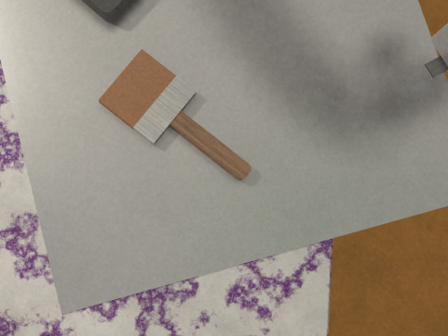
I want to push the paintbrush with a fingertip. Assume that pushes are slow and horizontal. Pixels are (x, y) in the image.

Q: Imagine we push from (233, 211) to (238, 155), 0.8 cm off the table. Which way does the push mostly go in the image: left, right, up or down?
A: up

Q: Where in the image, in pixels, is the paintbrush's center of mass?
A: (167, 112)

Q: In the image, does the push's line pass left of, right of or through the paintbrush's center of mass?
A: Right of it

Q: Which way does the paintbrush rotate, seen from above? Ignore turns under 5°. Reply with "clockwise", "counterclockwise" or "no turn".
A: counterclockwise
